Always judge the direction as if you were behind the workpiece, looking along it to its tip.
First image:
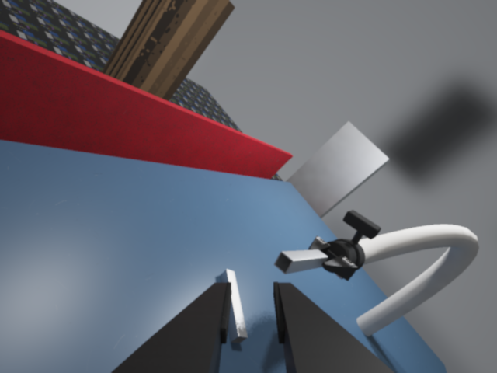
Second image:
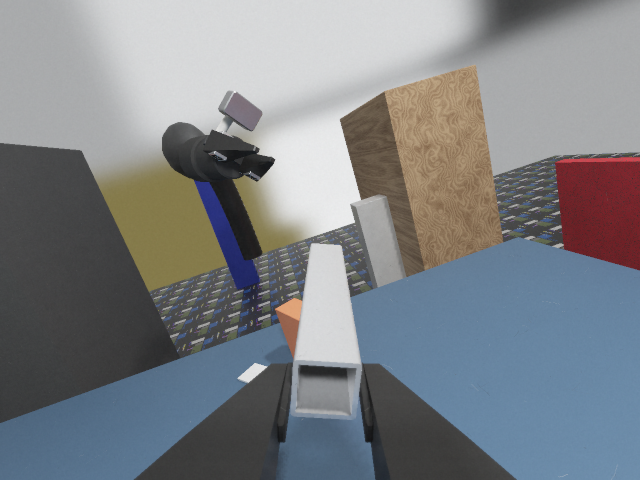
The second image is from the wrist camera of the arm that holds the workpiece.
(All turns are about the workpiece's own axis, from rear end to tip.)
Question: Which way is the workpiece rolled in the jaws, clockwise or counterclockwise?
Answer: Clockwise
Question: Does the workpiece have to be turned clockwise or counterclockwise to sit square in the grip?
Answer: Counterclockwise
